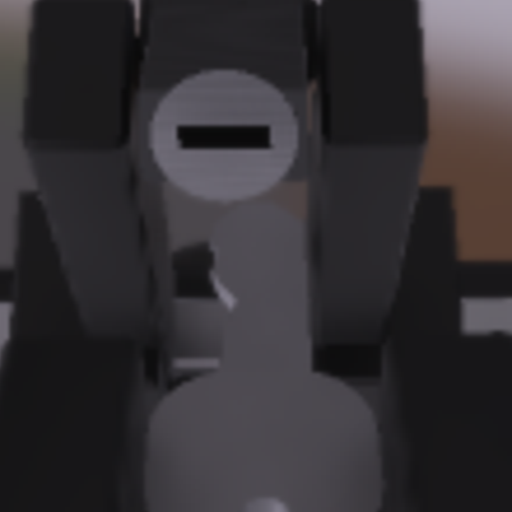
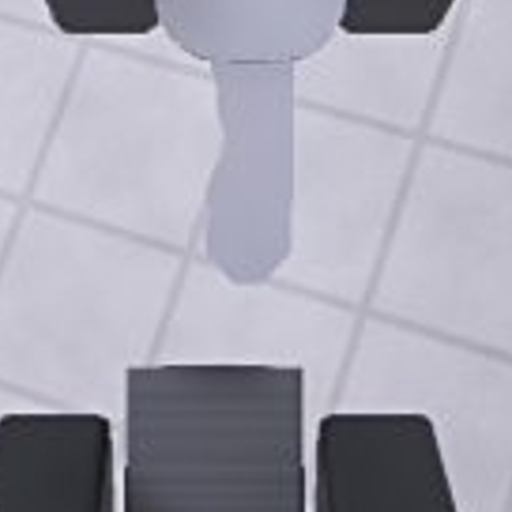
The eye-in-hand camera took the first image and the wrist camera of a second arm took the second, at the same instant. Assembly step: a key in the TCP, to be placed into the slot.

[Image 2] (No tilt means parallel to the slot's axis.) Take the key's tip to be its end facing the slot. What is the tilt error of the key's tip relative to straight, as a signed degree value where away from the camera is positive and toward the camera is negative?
+13°
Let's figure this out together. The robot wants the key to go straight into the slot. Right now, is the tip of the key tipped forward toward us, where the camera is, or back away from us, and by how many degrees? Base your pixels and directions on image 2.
Back away from us, 13 degrees.
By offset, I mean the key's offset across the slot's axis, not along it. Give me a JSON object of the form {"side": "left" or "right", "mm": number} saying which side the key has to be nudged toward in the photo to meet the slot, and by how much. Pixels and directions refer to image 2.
{"side": "left", "mm": 3.2}
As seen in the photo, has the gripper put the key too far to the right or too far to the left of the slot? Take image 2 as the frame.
It has put it too far to the right.
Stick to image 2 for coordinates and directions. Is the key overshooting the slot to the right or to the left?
right
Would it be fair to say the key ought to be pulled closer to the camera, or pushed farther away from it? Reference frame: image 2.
pushed
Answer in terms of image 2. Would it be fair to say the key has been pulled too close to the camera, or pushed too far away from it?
pulled
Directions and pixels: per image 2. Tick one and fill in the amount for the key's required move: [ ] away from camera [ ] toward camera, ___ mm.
Away from camera, 3.6 mm
